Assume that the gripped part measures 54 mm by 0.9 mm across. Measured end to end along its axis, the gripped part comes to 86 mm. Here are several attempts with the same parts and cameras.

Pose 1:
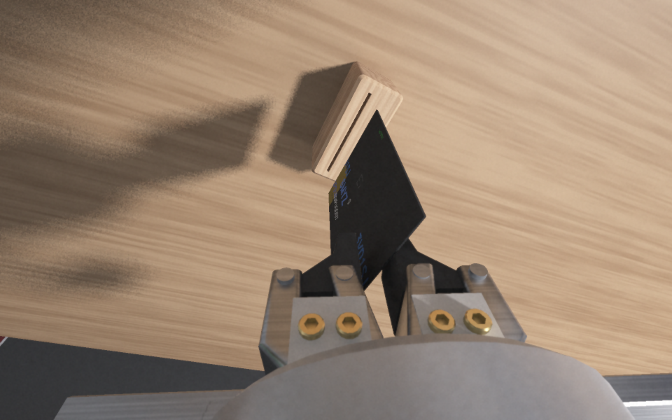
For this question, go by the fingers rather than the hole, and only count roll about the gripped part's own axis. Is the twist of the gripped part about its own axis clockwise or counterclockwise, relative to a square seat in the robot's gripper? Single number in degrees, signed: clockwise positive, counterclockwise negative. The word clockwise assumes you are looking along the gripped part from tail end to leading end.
26

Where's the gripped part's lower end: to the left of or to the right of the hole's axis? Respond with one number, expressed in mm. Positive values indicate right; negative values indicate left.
0

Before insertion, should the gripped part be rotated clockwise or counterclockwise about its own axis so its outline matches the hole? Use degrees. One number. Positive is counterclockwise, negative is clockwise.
0
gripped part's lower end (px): (351, 154)
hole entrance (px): (347, 135)
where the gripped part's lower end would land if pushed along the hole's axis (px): (347, 135)

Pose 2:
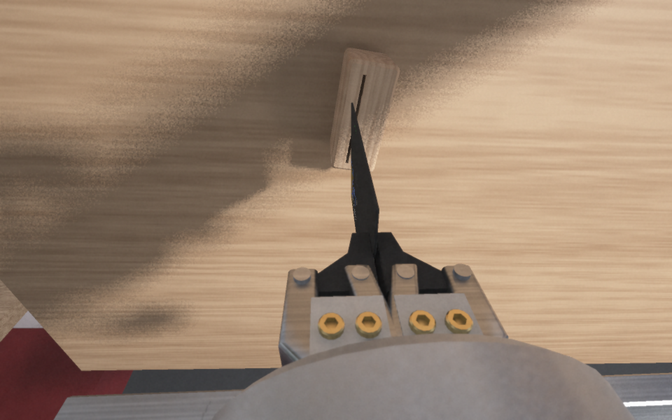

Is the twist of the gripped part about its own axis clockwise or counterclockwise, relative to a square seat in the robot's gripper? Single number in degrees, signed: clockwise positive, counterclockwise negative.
-2

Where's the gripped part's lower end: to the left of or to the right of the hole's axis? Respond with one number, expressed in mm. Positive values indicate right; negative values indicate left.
-5

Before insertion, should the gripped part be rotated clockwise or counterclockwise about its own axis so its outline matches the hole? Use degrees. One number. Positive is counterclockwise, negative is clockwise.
-11
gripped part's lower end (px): (351, 153)
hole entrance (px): (354, 123)
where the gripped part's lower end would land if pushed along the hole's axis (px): (347, 131)

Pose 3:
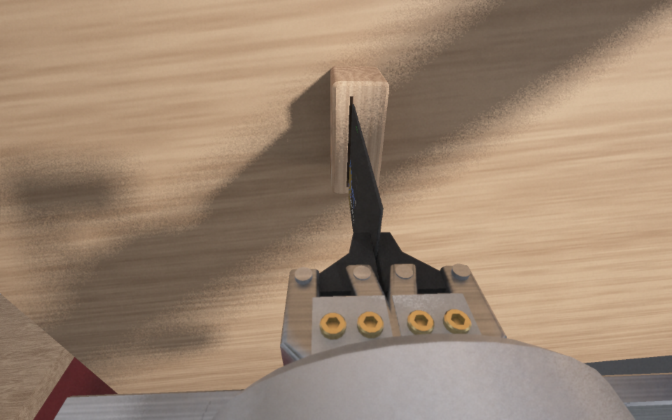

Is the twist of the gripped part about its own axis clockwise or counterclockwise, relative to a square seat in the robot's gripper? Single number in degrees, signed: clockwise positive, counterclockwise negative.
0

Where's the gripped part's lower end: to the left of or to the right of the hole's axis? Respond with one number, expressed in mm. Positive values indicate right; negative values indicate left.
0

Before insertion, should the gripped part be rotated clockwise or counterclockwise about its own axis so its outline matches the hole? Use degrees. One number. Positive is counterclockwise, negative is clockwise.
0
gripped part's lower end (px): (350, 154)
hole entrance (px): (349, 146)
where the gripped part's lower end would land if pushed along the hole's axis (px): (349, 146)

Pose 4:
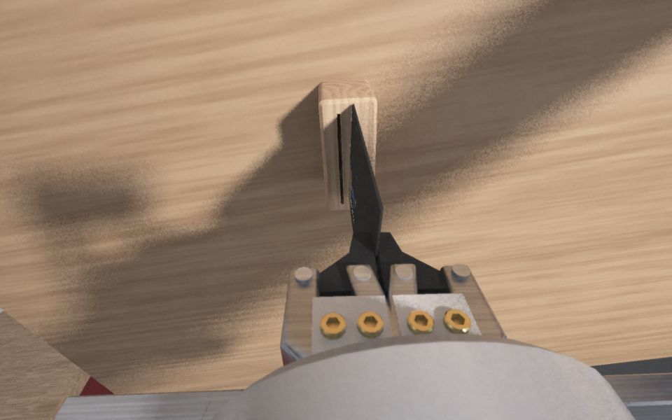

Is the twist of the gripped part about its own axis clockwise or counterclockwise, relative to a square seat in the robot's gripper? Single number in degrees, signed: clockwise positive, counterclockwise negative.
0

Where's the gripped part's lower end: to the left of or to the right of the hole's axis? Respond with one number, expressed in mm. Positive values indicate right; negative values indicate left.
6

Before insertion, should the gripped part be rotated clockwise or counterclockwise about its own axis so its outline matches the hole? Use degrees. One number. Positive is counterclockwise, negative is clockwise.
3
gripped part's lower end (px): (350, 154)
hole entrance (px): (340, 163)
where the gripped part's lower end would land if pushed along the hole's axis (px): (350, 154)

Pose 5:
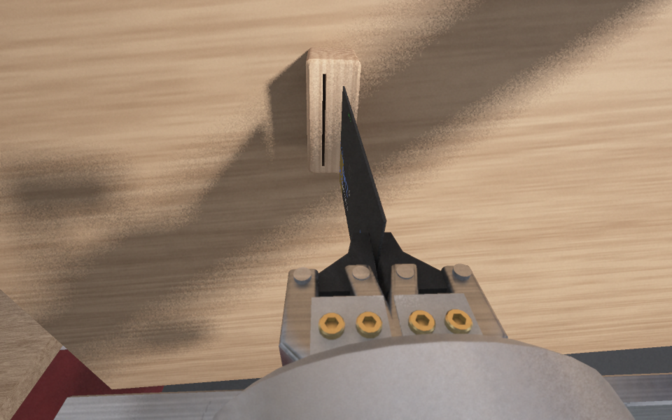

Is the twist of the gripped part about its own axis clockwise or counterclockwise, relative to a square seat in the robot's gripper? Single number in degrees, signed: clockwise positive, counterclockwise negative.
0

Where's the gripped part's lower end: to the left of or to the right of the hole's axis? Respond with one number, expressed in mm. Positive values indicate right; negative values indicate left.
9

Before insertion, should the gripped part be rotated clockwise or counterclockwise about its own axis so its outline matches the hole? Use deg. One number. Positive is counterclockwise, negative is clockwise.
-1
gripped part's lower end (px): (341, 138)
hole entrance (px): (323, 124)
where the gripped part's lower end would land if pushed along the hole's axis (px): (339, 121)

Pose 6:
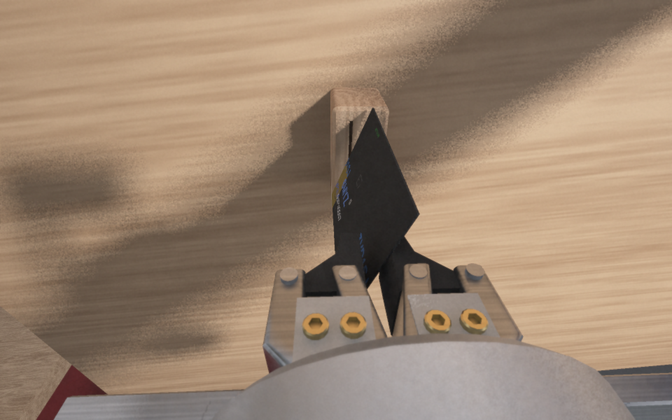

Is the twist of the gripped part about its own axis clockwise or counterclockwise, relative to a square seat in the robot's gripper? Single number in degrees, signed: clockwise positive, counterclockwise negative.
21

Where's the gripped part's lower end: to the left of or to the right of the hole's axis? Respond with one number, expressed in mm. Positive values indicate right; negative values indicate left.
2

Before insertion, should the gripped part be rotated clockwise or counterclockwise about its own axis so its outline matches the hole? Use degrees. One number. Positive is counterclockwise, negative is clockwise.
21
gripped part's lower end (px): (351, 154)
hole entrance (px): (349, 168)
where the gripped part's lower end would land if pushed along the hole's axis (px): (350, 151)

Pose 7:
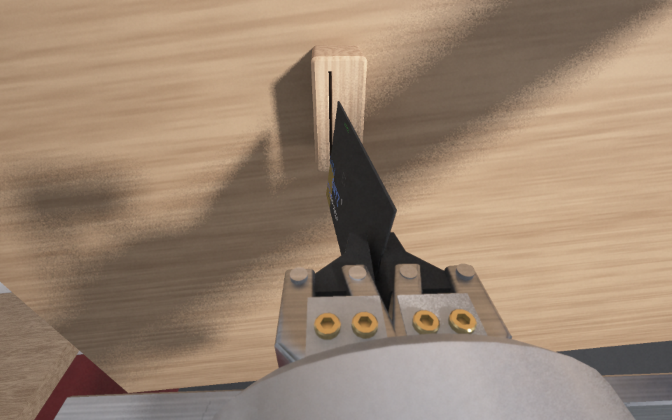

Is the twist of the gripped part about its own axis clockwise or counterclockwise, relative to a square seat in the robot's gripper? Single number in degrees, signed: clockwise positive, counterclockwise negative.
6

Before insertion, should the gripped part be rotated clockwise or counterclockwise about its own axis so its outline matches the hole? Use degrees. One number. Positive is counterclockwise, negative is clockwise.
7
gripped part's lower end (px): (332, 152)
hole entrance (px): (330, 122)
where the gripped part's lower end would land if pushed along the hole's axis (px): (330, 135)
